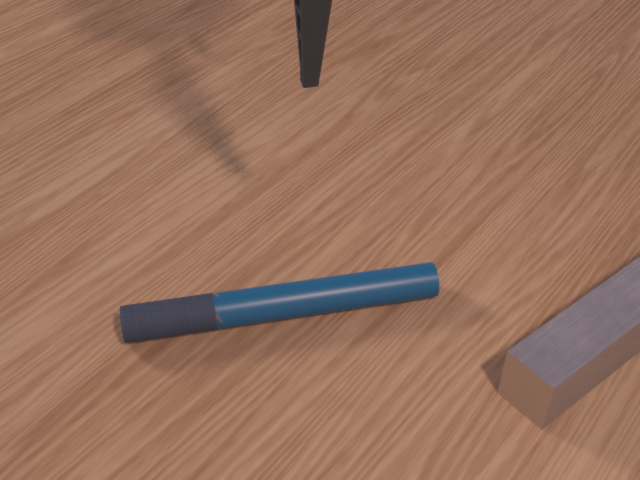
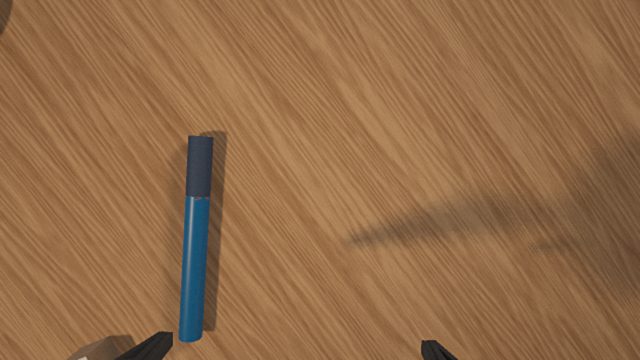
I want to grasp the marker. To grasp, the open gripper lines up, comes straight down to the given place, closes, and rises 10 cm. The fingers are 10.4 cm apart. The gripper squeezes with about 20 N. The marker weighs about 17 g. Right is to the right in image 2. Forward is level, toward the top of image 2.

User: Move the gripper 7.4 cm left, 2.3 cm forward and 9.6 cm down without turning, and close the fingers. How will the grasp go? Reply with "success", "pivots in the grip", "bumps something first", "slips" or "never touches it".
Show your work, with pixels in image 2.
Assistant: Open fingertips: [123, 231] and [274, 236]
Their height above the table: 0.8 cm
Way in: clear.
The fingers overlap it by 0.8 cm from their tips.
Width at the pads: 1.5 cm
Once gripped, the pads press on it about 5° from head-on.
Weight: about 17 g
Center of mass: [195, 238], 0.3 cm horizontally from the middle of where it's gripped
The pads can hold that.
Answer: success

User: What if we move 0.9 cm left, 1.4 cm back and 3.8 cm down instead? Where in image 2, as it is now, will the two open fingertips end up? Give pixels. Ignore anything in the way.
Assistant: [187, 325] and [383, 331]

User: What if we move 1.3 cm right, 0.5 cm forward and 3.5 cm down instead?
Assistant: [227, 293] and [428, 300]

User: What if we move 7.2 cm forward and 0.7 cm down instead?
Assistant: [174, 165] and [420, 173]

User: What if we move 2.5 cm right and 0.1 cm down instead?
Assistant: [232, 337] and [478, 345]
